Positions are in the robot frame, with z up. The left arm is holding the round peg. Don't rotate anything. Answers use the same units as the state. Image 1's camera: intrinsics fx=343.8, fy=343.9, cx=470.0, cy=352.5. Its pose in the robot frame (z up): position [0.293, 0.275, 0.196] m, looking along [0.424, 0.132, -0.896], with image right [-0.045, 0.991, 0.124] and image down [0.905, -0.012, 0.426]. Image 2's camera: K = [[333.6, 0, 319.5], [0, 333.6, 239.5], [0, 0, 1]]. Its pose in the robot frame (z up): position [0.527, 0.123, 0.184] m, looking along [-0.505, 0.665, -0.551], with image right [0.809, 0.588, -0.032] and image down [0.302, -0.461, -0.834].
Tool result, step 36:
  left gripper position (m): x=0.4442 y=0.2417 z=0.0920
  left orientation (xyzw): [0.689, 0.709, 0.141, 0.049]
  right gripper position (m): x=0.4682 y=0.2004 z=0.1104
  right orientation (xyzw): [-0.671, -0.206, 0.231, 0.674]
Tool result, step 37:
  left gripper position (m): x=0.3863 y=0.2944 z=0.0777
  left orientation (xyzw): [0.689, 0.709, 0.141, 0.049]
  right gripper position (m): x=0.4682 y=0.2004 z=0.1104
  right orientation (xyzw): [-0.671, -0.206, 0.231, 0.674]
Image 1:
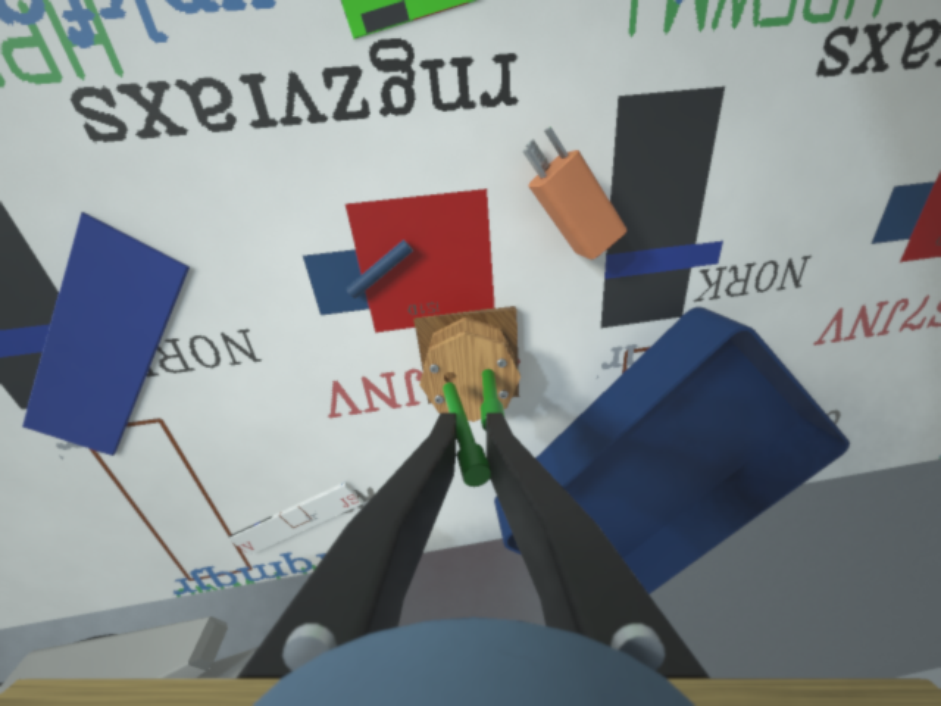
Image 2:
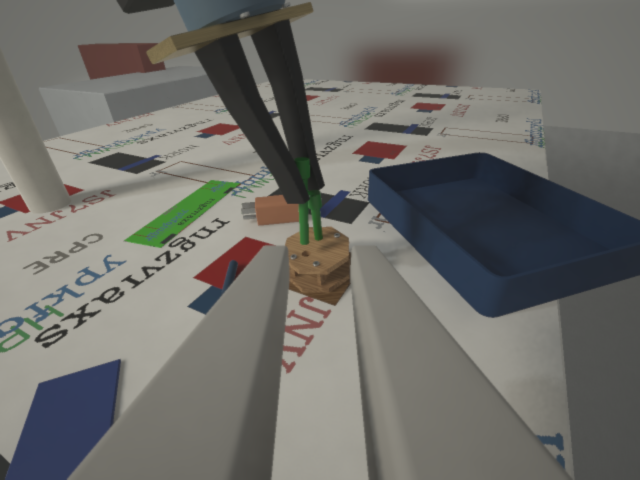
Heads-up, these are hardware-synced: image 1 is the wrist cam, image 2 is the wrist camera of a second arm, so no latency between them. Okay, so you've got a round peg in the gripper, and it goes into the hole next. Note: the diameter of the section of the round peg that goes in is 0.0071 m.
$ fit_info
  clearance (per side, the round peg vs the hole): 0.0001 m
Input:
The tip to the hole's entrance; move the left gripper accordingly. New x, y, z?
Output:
x=0.3861 y=0.2957 z=0.0666
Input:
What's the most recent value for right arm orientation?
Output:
[-0.671, -0.206, 0.231, 0.674]
